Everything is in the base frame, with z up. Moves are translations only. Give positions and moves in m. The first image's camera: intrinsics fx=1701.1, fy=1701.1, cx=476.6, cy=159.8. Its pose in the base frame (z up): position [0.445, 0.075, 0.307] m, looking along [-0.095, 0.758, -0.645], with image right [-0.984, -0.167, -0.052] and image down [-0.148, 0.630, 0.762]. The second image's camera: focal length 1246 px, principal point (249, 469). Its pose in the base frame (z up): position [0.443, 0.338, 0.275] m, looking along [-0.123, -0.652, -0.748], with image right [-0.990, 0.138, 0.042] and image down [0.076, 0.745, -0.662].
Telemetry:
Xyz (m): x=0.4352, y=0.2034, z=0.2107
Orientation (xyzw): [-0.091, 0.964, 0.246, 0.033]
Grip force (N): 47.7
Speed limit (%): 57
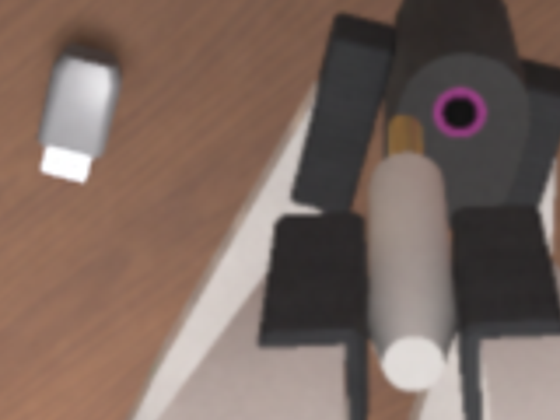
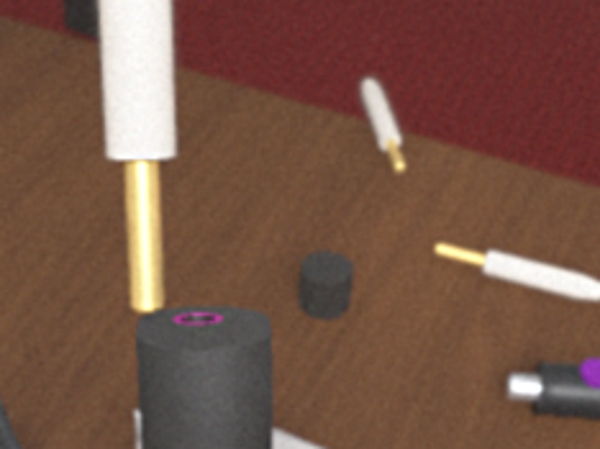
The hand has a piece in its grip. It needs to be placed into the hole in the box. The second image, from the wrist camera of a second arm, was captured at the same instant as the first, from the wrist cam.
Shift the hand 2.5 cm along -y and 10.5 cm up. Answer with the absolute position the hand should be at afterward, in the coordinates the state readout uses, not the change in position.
x=0.4352, y=0.1784, z=0.3157
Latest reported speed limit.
57%
